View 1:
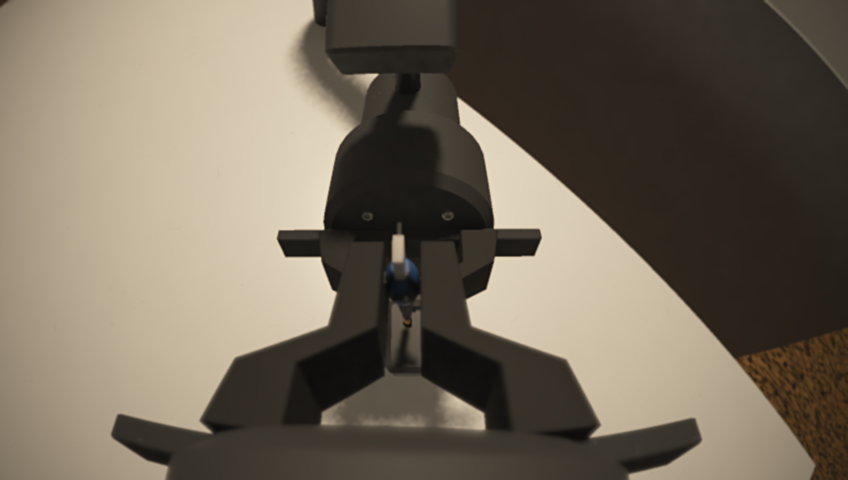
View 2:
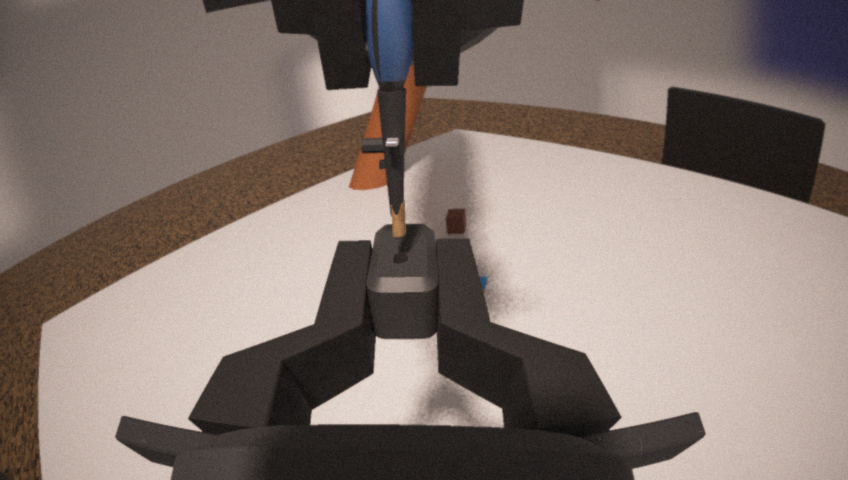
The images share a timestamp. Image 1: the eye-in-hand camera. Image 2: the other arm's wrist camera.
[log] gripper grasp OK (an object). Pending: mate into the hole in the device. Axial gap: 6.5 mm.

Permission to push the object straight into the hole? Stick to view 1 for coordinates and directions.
Yes. It's lined up and straight, so slide it straight in.
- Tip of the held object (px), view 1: [407, 319]
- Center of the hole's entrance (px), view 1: [408, 322]
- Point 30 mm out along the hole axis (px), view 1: [405, 302]
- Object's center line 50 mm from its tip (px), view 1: [401, 273]
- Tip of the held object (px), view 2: [397, 233]
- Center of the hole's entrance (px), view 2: [399, 258]
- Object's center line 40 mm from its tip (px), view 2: [390, 40]
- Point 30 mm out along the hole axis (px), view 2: [393, 126]
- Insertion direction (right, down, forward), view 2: [0.01, 0.86, 0.51]
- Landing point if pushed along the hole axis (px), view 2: [399, 258]
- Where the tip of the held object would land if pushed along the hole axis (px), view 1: [408, 322]
